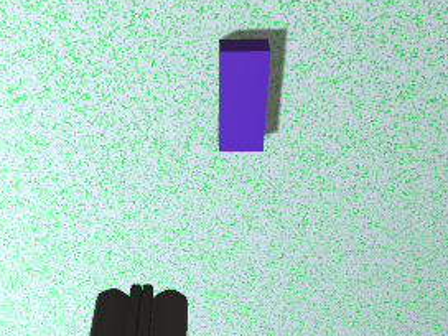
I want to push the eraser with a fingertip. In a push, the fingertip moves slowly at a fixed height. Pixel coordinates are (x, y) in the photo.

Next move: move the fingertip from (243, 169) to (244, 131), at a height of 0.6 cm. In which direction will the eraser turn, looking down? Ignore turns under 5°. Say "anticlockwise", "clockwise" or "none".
none
